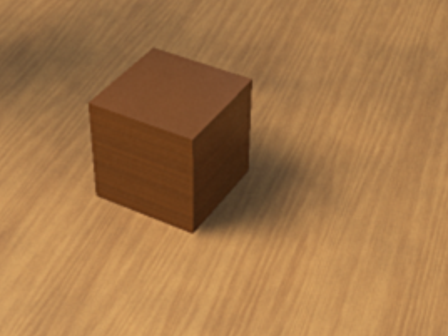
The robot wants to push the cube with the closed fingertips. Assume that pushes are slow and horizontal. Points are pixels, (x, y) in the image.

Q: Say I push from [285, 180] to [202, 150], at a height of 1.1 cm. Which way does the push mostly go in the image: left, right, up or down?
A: left

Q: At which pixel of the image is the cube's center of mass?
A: [172, 138]

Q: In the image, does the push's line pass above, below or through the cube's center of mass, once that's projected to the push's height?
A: Above it

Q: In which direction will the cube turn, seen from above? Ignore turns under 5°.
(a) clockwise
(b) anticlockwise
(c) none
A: b
